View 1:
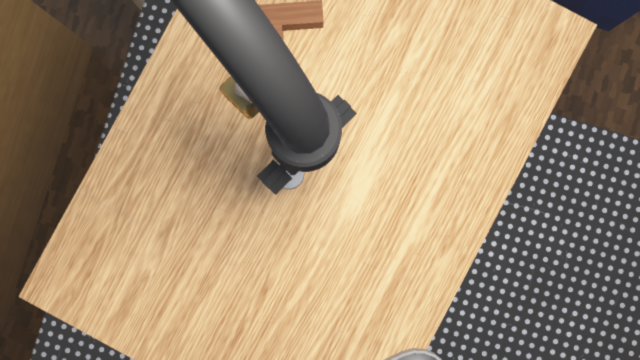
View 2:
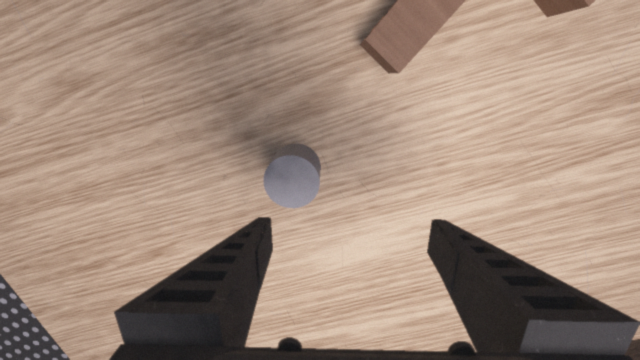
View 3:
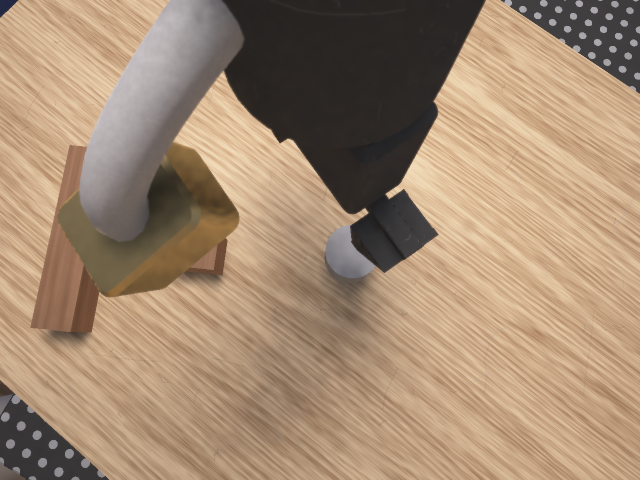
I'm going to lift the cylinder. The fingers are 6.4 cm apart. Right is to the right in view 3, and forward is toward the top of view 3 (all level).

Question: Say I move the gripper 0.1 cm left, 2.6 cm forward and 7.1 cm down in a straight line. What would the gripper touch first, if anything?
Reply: The cylinder
